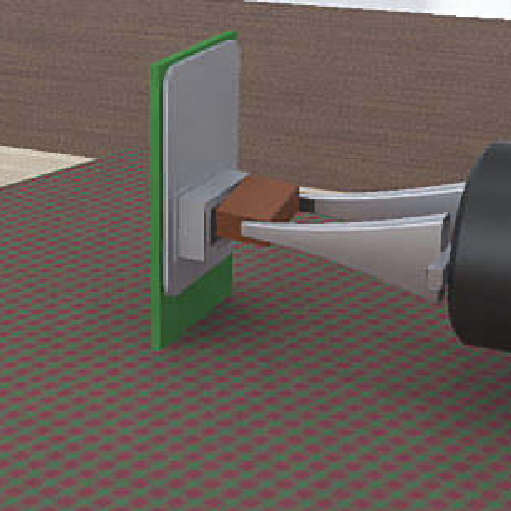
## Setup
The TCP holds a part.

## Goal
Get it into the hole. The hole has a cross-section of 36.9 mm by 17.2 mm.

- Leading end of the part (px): x=231, y=204
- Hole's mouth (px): x=228, y=216
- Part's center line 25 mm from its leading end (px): x=283, y=215
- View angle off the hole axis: 67°
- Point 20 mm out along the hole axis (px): x=269, y=222
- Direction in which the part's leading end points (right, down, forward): [-0.86, -0.22, 0.46]
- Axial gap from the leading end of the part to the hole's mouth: 1 mm
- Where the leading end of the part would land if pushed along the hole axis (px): x=228, y=204
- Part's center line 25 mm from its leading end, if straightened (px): x=283, y=213

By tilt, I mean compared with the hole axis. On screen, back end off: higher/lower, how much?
Lower, 2°

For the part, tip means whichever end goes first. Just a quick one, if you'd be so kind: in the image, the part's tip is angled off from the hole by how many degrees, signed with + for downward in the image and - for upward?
-2°

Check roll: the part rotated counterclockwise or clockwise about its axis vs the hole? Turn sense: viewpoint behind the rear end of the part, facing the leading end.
Counterclockwise

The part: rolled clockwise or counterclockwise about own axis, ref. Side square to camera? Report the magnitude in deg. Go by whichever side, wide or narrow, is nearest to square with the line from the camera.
Counterclockwise, 34°

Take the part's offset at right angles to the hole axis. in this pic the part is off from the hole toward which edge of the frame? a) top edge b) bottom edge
a

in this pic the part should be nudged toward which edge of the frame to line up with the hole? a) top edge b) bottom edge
b

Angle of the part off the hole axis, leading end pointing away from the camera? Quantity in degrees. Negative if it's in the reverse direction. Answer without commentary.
-1

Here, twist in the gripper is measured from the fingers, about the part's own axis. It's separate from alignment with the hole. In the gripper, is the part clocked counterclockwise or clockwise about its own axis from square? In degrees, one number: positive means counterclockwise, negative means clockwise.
13
